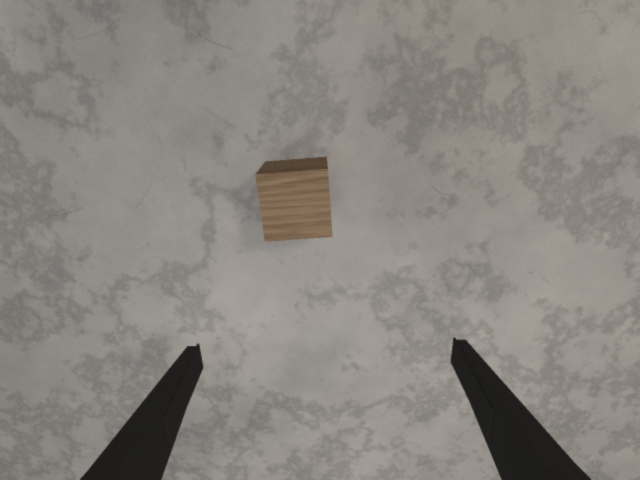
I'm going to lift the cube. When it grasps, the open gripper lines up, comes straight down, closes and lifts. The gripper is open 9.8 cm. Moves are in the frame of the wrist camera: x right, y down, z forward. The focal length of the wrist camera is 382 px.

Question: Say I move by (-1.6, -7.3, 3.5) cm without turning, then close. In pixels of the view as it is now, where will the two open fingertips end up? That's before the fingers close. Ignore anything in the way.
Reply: (190, 183) and (392, 178)

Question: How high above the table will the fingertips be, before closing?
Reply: 1.6 cm

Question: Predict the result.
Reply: It's held firmly, and lifts cleanly.
